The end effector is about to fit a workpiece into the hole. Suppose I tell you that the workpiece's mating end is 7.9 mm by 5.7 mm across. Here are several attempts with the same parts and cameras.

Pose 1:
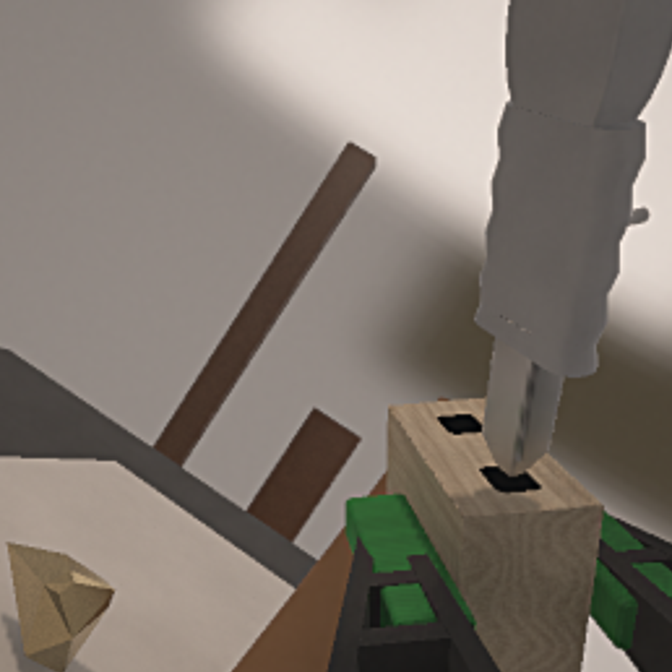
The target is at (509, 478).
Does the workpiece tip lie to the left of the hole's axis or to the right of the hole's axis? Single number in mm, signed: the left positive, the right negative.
0.0
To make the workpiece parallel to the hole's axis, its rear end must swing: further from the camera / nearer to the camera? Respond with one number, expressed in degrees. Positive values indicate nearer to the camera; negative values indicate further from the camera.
-11
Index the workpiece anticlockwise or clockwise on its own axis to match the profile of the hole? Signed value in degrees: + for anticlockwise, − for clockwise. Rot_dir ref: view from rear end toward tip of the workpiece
-17
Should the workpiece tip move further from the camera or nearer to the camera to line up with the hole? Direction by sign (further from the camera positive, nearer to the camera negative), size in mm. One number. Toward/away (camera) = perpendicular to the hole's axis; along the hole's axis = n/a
3.5
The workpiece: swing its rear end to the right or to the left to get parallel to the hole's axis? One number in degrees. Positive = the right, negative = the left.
-4
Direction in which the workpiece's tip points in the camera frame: [0.05, 0.82, 0.58]

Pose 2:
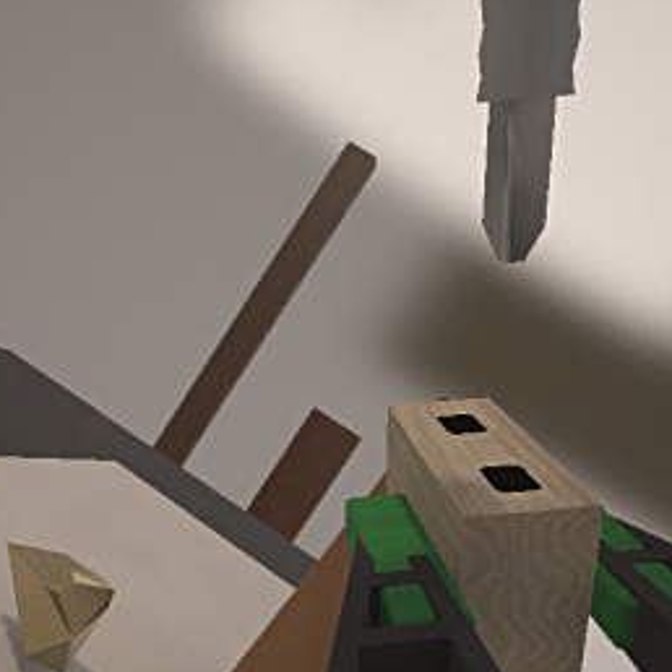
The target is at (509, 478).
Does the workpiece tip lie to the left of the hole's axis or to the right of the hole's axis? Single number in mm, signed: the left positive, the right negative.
2.0
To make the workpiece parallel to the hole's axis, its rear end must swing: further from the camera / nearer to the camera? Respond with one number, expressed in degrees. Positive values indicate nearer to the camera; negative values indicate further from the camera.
0
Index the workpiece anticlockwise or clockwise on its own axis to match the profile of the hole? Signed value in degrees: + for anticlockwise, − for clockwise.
-2
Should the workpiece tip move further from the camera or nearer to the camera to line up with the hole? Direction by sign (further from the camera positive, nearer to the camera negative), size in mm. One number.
-3.3
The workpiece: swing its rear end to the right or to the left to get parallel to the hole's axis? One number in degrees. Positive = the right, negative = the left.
0
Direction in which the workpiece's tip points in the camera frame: [0.06, 0.92, 0.39]

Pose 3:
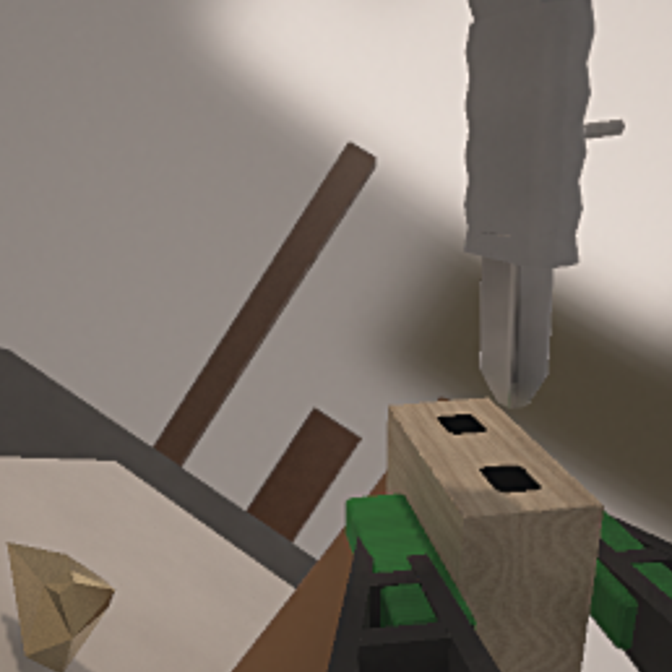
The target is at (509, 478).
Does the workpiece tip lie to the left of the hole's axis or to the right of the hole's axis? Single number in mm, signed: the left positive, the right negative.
0.5
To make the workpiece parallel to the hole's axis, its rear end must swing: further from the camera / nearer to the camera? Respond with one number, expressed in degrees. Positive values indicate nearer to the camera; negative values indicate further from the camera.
-1
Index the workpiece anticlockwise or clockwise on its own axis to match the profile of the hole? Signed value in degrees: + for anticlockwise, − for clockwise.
-12
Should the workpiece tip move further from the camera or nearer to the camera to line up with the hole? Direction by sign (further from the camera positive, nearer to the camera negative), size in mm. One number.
3.4
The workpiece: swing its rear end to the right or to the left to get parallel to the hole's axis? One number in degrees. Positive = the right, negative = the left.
2
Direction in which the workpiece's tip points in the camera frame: [0.10, 0.91, 0.40]

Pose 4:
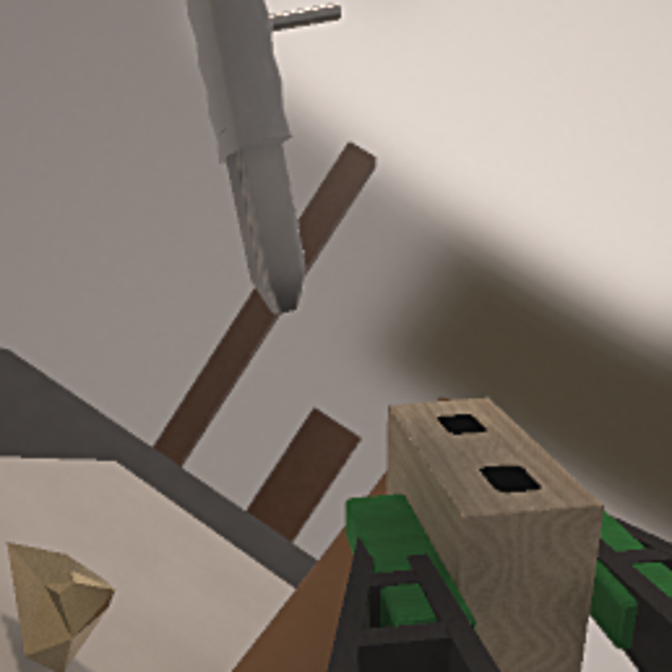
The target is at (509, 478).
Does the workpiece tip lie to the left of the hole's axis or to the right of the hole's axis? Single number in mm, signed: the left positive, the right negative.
29.0
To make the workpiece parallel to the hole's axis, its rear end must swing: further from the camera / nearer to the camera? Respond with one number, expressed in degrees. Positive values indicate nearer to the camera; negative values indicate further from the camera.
6
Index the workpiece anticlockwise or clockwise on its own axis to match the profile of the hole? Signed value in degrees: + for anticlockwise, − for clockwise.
-9
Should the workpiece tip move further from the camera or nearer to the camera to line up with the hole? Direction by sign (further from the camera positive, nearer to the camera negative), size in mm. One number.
8.4
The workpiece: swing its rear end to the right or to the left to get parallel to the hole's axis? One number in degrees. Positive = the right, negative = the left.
10
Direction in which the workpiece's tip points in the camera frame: [0.21, 0.94, 0.27]

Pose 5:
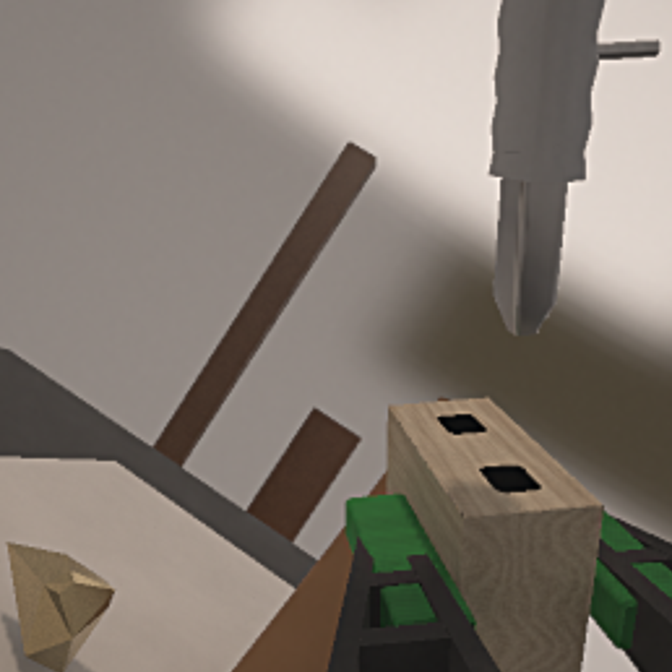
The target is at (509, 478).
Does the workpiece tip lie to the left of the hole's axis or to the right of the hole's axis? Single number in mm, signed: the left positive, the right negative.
0.0
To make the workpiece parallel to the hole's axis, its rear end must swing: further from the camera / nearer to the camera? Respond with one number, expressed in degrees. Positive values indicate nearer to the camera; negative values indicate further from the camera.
0
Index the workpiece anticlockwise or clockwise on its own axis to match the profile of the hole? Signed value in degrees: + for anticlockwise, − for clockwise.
0
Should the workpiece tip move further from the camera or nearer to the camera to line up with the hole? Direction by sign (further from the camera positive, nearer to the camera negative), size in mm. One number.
0.0
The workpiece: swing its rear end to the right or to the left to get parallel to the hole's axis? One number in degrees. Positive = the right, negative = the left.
0
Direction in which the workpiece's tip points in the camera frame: [0.06, 0.92, 0.39]

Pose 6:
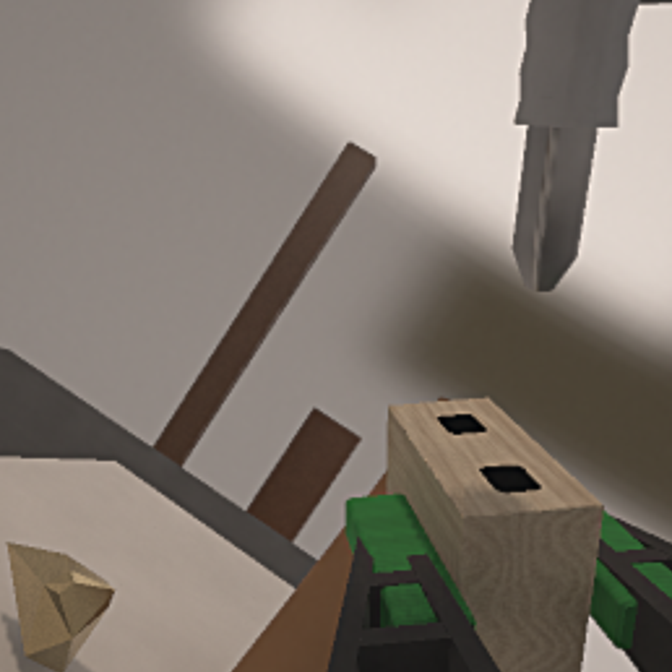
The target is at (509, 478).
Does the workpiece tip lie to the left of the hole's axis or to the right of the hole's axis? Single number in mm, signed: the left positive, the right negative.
-1.6
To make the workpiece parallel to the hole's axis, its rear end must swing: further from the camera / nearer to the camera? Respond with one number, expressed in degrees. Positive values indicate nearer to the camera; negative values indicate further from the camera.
-1
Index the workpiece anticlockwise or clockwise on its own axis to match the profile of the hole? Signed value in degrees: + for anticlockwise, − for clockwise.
0
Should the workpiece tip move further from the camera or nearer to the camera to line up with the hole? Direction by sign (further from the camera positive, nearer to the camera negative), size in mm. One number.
-0.7
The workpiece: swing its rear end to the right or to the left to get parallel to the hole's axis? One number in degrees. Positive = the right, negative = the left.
-3
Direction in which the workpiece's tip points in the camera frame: [0.01, 0.91, 0.42]

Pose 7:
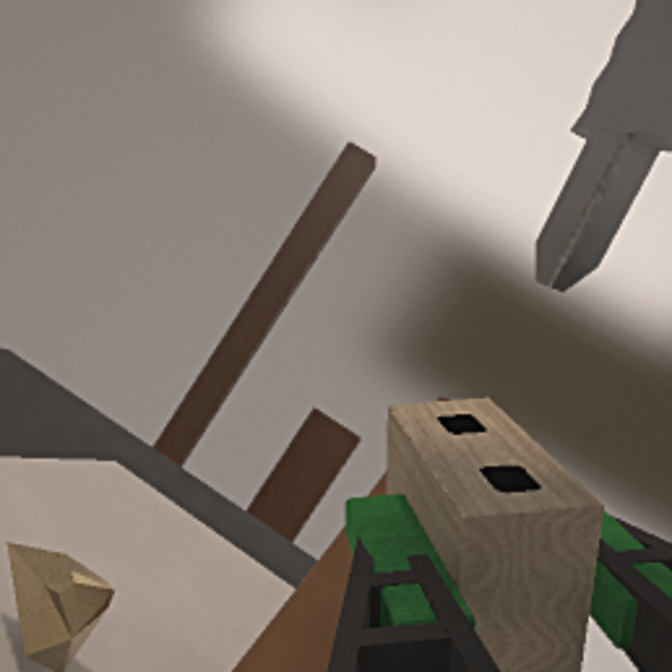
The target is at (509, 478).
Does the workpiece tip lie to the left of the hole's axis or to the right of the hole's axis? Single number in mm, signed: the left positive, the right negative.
-2.9
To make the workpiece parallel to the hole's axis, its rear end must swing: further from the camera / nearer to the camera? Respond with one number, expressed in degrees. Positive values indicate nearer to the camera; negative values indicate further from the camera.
12
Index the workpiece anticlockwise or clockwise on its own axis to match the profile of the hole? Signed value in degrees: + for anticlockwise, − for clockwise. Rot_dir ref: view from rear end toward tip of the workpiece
-9
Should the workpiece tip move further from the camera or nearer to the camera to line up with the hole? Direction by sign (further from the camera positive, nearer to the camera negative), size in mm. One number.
-3.1
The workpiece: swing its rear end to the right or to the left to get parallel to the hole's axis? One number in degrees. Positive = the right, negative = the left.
-22
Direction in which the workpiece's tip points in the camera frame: [-0.37, 0.88, 0.31]

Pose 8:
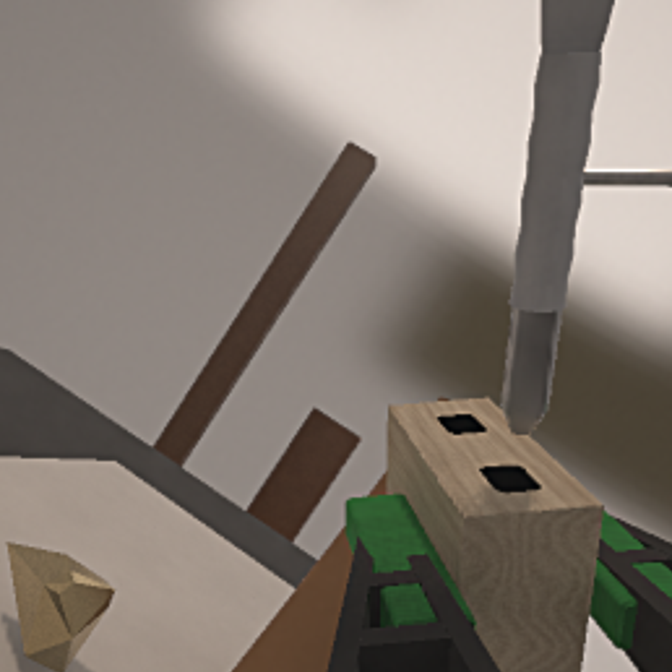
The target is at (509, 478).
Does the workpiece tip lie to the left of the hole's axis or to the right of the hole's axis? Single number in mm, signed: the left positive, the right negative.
-1.0
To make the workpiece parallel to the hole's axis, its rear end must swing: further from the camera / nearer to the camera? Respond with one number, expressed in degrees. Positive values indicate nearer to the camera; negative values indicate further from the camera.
-4
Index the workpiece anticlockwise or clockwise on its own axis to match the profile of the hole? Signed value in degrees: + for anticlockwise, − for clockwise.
25
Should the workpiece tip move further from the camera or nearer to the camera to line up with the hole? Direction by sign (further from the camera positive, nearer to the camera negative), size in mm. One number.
1.9
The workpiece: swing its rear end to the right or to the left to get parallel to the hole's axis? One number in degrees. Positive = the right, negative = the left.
-2
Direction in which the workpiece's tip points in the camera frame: [0.04, 0.89, 0.46]
